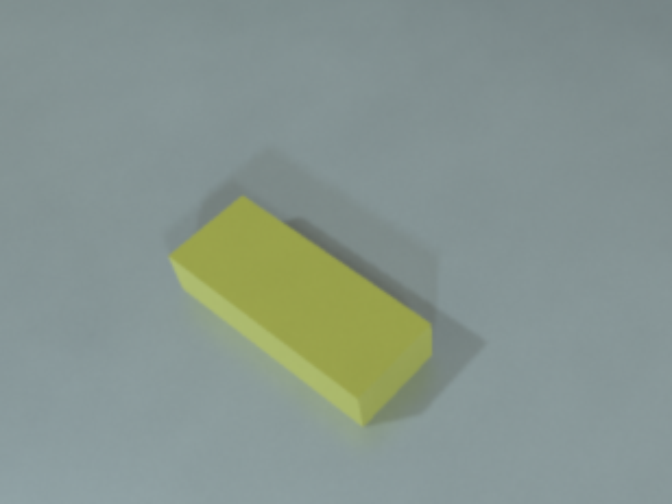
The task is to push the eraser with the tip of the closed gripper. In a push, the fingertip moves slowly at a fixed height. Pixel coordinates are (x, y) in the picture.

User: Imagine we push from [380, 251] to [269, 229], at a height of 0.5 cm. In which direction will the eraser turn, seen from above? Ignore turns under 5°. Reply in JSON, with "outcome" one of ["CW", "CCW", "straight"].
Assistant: {"outcome": "CCW"}
